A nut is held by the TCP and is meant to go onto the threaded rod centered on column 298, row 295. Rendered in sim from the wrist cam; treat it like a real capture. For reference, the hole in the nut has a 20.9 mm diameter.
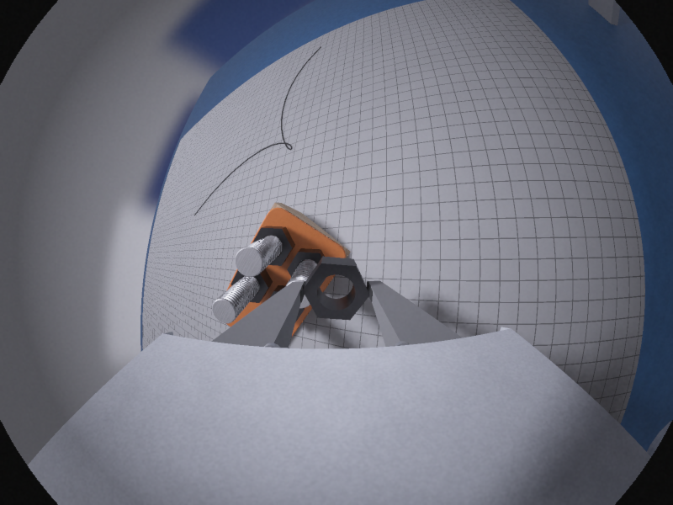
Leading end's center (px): (336, 282)
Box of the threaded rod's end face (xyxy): [284, 281, 313, 308]
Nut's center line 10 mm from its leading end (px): (336, 288)
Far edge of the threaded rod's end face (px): (296, 307)
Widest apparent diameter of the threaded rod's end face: 29 px
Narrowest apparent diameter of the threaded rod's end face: 26 px
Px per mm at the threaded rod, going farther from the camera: 1.5
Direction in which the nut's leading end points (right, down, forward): [-0.01, -0.20, 0.98]
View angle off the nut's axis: 19°
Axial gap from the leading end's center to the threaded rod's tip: 0 mm
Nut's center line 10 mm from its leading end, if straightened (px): (336, 288)
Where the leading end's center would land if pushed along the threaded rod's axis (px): (336, 282)
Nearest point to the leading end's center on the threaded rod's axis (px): (298, 295)
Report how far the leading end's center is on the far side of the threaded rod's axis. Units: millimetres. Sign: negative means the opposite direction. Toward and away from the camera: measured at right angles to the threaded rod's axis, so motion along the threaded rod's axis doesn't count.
-13
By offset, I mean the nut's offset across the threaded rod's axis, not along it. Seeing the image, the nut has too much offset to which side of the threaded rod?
The right
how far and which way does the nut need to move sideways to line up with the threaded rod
21 mm left
